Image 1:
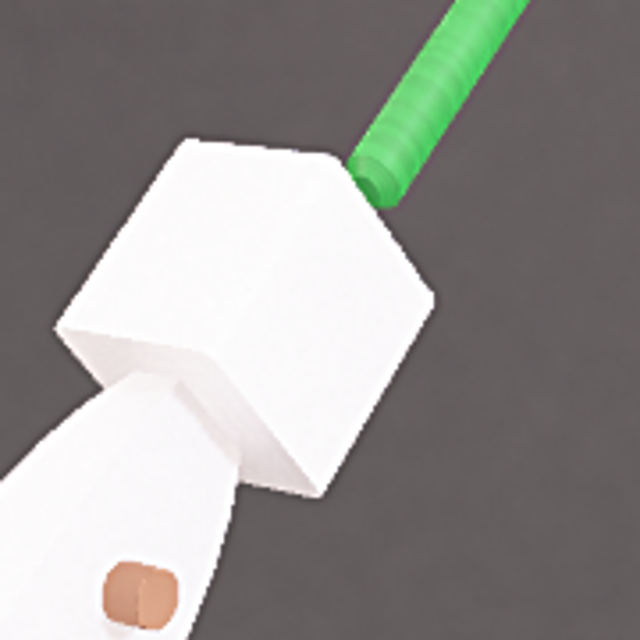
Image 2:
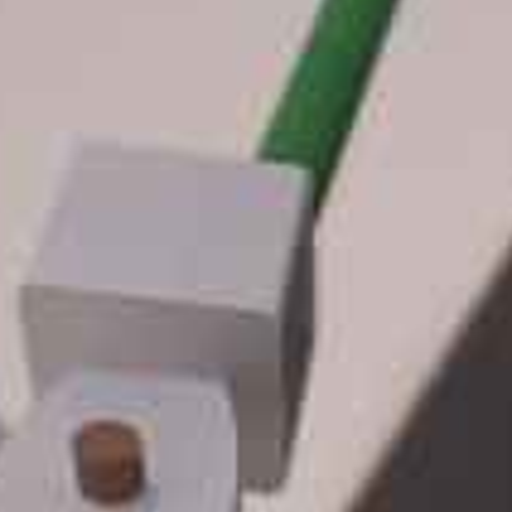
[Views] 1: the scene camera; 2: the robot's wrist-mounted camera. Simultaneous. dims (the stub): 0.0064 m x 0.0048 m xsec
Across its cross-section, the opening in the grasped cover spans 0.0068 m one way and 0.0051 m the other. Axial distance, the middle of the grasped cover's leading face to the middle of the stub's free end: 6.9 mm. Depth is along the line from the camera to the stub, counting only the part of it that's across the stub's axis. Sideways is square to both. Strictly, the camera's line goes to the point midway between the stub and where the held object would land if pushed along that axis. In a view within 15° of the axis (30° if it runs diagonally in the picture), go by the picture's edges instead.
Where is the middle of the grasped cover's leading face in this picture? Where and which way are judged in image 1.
[310, 220]

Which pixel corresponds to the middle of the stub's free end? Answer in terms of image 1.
[366, 192]

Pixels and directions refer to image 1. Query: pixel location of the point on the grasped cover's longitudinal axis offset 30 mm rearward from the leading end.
[98, 553]

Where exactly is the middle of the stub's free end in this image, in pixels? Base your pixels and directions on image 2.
[273, 221]

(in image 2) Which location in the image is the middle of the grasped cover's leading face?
[200, 247]

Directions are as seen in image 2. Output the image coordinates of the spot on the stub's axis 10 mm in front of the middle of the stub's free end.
[245, 290]

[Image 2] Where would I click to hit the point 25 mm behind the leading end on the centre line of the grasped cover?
[138, 461]

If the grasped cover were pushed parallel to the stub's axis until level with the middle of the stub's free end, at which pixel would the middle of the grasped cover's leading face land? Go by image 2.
[220, 201]

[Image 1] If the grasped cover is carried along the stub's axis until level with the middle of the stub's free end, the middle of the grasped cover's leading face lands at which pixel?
[353, 156]

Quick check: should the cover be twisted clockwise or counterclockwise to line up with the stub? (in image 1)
clockwise

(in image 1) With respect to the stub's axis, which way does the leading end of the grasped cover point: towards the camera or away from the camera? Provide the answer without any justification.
towards

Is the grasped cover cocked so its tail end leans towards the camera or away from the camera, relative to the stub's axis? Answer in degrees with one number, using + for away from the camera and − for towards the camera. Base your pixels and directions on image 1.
+4

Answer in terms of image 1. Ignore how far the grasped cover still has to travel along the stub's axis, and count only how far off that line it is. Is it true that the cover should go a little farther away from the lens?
Yes

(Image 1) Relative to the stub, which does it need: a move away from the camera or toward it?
away

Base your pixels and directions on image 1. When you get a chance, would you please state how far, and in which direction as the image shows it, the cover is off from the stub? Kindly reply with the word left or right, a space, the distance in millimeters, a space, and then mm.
left 2.4 mm

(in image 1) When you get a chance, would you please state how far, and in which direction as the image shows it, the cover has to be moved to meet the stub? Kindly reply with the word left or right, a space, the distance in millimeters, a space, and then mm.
right 2.4 mm

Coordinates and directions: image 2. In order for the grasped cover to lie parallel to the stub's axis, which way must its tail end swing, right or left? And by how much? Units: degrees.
left, 4°

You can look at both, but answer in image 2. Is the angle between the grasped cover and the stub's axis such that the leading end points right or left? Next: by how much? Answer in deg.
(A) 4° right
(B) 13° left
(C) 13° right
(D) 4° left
D
